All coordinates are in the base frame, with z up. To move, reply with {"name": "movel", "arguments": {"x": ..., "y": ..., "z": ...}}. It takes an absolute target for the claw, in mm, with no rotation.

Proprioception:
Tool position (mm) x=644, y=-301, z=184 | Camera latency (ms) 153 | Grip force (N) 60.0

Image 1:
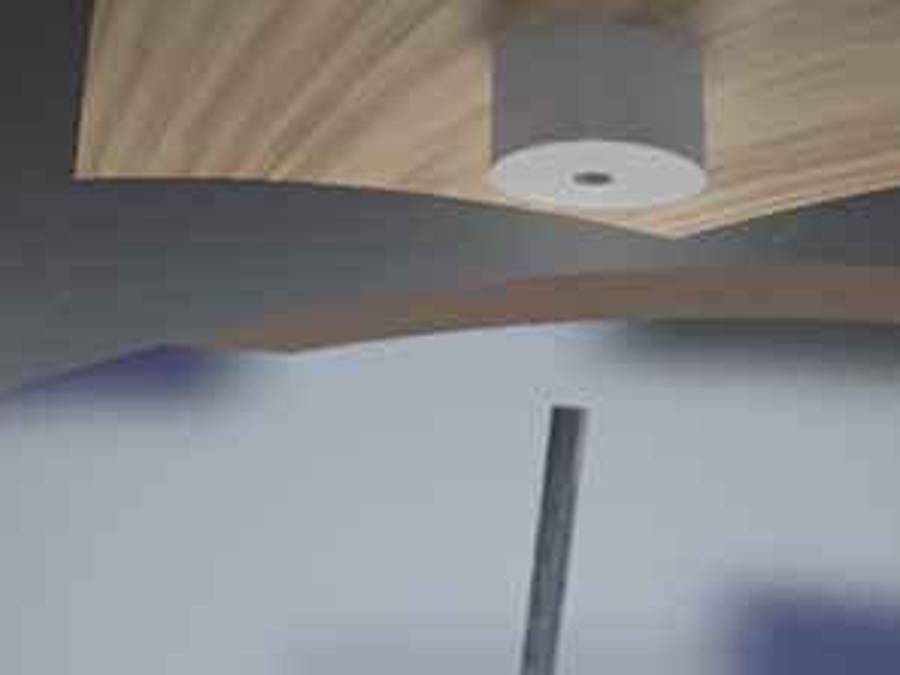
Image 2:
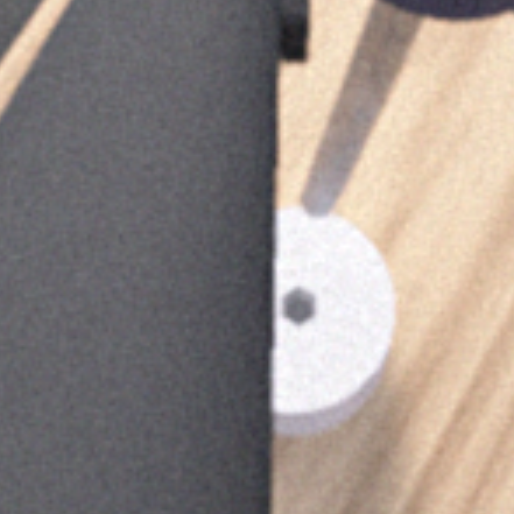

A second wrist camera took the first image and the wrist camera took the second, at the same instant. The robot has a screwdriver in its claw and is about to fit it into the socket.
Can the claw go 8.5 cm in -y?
{"name": "movel", "arguments": {"x": 644, "y": -386, "z": 184}}

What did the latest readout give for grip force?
60.0 N

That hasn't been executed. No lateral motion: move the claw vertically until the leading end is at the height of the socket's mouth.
{"name": "movel", "arguments": {"x": 644, "y": -301, "z": 153}}
